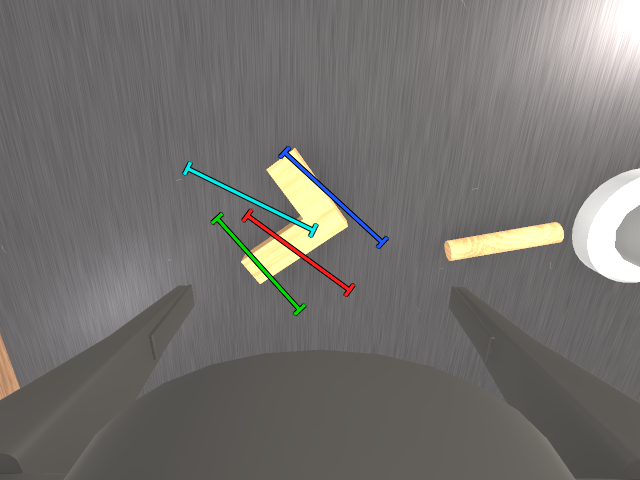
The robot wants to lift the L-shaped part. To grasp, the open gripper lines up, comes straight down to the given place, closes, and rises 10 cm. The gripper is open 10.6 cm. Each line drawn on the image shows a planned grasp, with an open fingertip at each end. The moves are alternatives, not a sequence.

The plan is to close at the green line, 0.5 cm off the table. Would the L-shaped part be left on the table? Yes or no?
No

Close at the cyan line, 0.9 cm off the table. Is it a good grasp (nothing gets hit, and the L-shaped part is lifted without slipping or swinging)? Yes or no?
No

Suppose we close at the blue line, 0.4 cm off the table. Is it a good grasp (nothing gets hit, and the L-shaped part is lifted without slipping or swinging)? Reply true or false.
false
